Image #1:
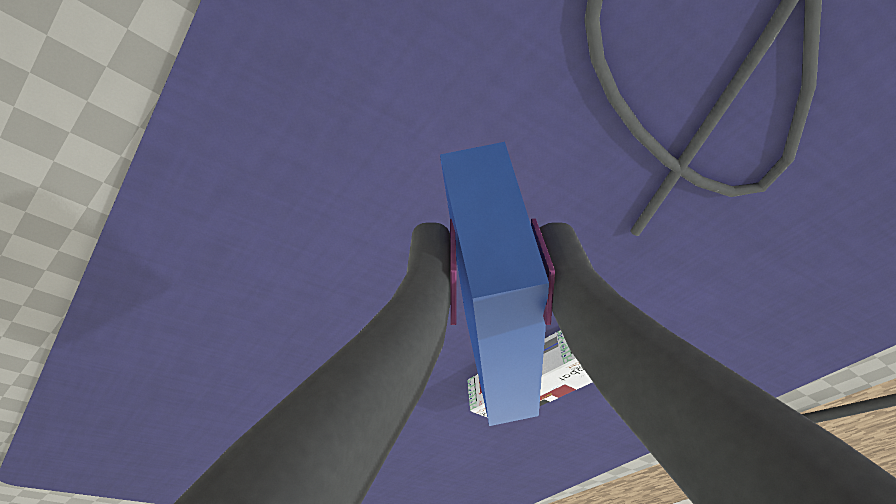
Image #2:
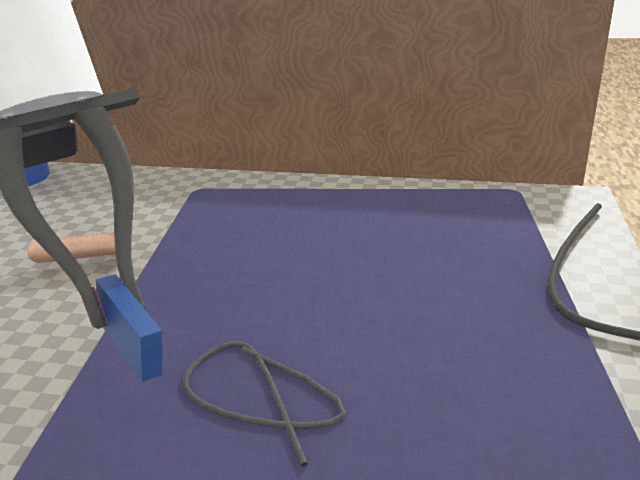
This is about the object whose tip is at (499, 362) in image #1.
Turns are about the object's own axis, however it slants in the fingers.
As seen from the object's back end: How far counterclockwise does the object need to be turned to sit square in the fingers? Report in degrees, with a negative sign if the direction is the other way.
-10
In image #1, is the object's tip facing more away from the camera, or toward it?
Away
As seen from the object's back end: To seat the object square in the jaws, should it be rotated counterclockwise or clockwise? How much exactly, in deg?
Clockwise, 10°
